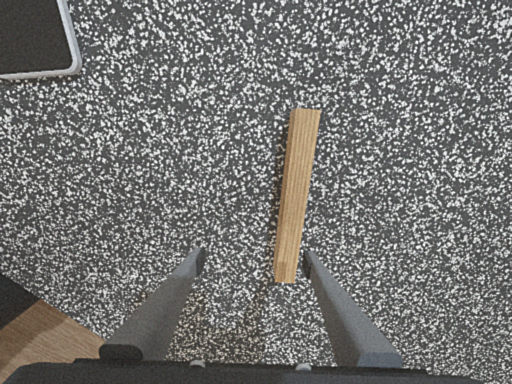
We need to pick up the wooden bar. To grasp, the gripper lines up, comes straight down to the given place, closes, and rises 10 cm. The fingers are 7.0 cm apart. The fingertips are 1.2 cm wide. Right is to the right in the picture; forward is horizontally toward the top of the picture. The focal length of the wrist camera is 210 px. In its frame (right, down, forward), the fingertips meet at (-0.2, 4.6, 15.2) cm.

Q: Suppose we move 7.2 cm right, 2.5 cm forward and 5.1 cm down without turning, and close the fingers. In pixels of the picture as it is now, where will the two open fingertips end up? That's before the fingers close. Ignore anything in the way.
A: (294, 199) and (370, 202)

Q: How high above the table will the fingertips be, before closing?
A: 0.9 cm

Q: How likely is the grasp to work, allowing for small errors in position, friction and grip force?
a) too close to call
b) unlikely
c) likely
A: b
